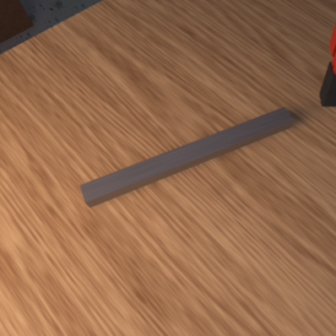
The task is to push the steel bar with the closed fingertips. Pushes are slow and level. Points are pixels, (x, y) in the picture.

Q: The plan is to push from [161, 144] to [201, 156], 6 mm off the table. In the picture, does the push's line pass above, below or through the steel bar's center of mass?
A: Through it

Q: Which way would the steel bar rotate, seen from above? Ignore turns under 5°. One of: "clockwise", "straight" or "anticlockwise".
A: straight
